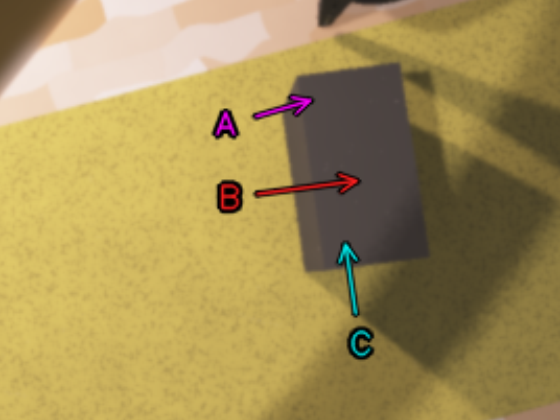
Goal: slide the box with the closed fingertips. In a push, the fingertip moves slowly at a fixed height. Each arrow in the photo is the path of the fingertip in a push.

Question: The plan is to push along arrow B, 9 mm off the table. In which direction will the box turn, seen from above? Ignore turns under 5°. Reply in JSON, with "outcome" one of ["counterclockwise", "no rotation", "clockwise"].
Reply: {"outcome": "no rotation"}
